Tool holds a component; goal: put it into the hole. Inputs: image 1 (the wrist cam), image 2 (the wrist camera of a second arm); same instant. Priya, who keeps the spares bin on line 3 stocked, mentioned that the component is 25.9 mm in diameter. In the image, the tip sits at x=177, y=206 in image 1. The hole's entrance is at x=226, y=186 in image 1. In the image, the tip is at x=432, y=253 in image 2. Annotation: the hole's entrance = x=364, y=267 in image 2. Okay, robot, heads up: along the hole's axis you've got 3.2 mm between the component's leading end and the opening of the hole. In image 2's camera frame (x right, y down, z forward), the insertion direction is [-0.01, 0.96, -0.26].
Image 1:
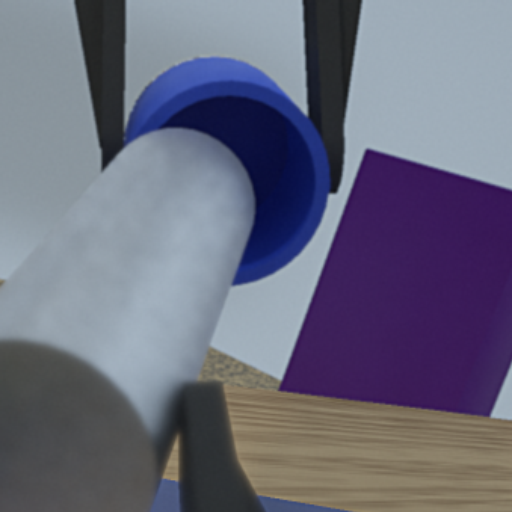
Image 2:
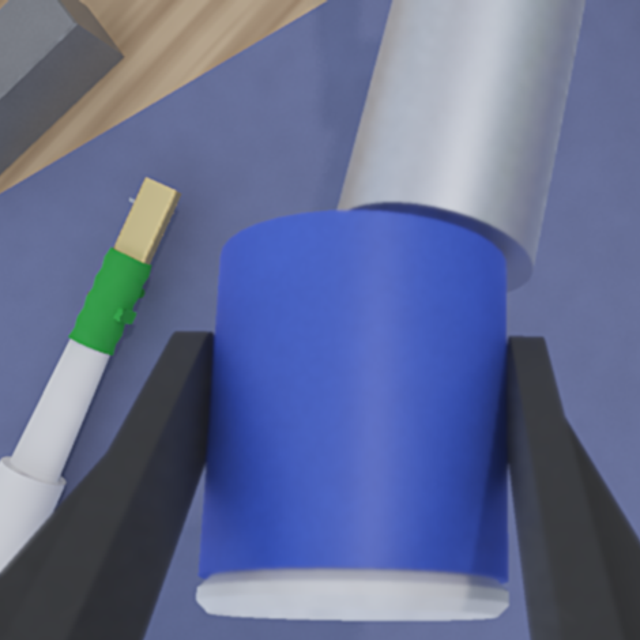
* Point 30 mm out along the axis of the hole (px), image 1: x=242, y=229
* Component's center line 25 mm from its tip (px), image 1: x=150, y=251
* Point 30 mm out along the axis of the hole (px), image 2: x=371, y=52
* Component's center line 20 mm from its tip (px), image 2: x=463, y=118
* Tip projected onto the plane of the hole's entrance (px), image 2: x=431, y=276
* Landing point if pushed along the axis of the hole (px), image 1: x=176, y=201
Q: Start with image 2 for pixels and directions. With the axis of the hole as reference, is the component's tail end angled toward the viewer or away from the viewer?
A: Away
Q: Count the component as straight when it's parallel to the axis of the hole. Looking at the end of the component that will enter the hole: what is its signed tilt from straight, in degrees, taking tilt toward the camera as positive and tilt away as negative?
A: 3°
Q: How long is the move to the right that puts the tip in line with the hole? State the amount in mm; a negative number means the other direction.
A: -8.4
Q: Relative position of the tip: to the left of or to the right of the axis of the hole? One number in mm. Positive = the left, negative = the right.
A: -8.4
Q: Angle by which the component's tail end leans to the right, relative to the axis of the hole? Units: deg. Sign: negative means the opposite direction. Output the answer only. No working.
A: 11
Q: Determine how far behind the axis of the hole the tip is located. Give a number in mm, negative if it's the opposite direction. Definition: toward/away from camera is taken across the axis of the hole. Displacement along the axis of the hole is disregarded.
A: 2.5
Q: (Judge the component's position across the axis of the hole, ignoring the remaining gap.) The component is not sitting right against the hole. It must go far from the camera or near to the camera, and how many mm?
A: Near to the camera, by 2.5 mm.
